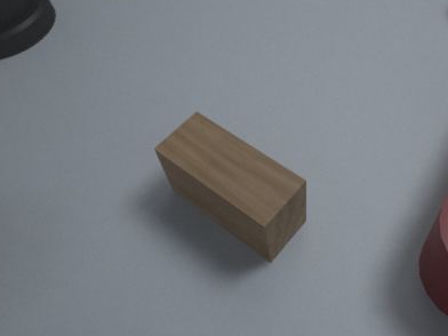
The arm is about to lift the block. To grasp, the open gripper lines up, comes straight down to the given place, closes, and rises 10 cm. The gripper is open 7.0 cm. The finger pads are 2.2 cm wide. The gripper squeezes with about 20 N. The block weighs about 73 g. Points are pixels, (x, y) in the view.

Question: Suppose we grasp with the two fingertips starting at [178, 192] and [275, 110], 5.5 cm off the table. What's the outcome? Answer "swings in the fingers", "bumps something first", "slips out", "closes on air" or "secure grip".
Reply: closes on air
